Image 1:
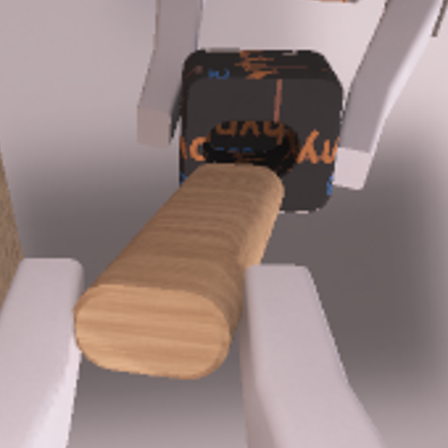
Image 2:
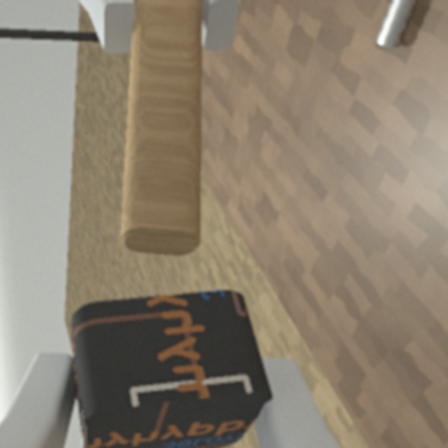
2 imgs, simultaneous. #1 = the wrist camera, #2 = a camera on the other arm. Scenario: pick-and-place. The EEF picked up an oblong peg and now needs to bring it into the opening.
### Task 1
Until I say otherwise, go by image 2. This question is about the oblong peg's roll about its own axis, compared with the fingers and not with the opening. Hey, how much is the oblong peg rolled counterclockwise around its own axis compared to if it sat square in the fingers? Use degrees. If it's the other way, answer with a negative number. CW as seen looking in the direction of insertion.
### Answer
-1
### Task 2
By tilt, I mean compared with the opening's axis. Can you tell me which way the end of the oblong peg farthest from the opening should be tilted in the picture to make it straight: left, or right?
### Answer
Left
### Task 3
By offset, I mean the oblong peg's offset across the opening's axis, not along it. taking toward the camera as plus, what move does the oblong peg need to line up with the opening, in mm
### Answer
+1.4 mm
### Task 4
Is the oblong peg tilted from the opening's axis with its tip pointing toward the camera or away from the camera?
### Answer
away
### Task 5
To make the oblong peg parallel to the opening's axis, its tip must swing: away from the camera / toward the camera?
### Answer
toward
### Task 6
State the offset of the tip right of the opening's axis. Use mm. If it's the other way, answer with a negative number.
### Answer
+5.3
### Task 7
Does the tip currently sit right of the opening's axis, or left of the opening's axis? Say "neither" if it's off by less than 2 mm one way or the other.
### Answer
right
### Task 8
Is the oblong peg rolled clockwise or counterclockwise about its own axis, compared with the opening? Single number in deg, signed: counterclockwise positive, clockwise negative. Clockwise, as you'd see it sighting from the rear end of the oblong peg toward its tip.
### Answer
0
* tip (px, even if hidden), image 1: (235, 190)
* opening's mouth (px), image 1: (250, 150)
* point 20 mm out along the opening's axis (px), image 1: (256, 178)
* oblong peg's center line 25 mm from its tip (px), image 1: (219, 215)
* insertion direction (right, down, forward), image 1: [0.08, -0.48, 0.87]
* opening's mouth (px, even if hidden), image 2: (159, 336)
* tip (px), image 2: (160, 244)
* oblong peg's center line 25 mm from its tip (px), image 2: (163, 167)
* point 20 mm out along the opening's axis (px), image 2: (145, 270)
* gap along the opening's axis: 28.2 mm
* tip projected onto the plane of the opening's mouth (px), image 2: (180, 334)
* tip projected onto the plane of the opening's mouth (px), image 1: (228, 150)
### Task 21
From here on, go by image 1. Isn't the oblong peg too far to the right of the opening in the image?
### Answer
No
